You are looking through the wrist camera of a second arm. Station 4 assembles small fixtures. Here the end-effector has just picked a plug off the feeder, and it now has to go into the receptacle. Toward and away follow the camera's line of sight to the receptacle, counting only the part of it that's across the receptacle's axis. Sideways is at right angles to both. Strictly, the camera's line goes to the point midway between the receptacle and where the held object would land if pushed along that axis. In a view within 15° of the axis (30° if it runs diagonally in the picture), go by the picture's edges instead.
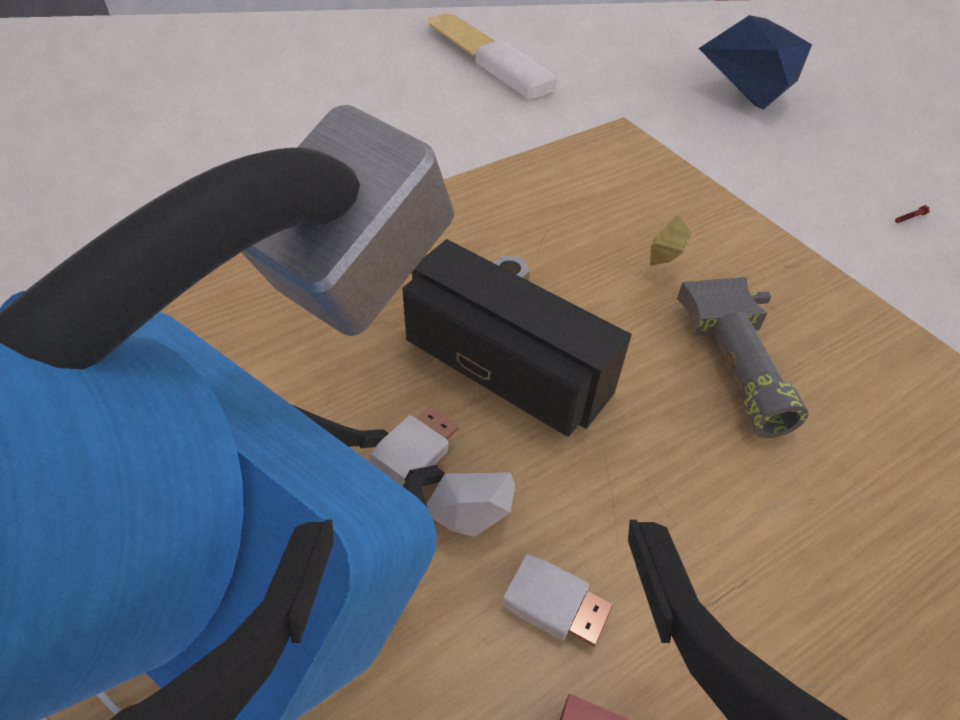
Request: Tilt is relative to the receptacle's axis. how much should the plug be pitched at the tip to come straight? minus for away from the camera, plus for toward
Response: +4°

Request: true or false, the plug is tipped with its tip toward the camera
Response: false

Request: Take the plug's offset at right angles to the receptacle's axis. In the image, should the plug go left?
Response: Yes
